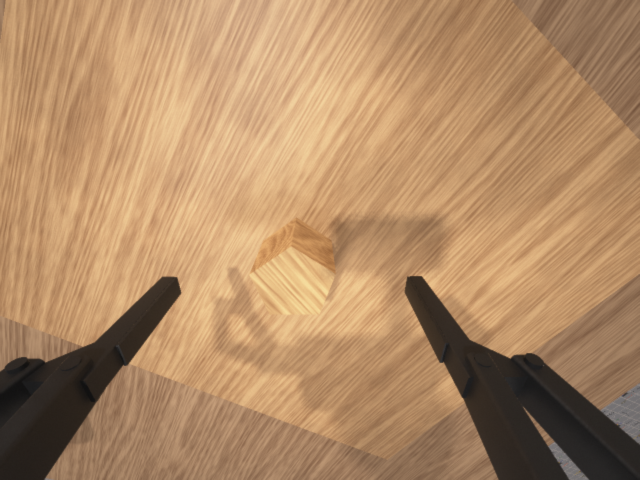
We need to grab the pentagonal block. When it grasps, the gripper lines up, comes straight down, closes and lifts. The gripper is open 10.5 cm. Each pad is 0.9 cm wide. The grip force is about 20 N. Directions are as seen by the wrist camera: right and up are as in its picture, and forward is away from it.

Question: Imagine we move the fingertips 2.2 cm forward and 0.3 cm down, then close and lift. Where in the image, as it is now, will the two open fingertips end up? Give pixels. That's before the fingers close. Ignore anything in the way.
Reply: [201, 282] and [392, 282]

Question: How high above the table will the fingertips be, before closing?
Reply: 4.0 cm

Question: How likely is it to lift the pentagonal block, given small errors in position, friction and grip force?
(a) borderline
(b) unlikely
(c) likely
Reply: a
